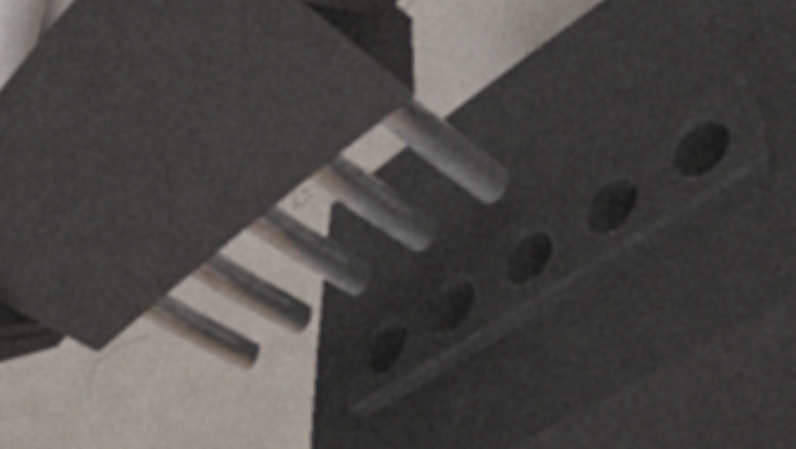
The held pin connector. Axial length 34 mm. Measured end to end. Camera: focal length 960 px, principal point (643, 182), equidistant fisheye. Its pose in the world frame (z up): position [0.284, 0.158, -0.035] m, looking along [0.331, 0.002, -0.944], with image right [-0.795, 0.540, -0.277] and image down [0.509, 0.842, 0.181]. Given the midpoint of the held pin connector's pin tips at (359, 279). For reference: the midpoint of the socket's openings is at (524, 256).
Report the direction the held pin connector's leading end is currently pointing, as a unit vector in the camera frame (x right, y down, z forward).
[0.55, 0.50, 0.67]
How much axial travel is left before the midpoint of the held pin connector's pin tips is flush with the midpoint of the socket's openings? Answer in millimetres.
1.8 mm
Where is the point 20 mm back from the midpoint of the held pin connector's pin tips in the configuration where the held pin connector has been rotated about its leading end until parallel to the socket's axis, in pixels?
(175, 160)
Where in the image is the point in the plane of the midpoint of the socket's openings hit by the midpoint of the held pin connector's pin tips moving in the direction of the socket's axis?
(374, 288)
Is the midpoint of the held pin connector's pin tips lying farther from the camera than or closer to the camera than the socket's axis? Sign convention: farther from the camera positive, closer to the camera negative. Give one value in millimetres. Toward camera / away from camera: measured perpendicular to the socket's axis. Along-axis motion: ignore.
16.7
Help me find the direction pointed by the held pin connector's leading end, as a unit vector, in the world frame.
[0.04, 0.72, -0.70]
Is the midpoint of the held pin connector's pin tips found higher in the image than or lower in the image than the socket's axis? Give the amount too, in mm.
8.9 mm lower
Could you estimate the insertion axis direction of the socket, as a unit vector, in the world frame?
[0.00, 0.75, -0.66]
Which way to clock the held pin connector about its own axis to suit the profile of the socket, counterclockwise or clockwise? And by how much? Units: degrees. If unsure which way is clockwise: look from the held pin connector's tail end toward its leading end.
2 degrees clockwise
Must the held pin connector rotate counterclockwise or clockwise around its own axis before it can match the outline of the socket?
clockwise
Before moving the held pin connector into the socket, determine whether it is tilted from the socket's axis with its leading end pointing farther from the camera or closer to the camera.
farther
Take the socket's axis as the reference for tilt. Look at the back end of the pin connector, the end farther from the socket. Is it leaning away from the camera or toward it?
Toward it
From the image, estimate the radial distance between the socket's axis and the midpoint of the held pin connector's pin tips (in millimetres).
18.9
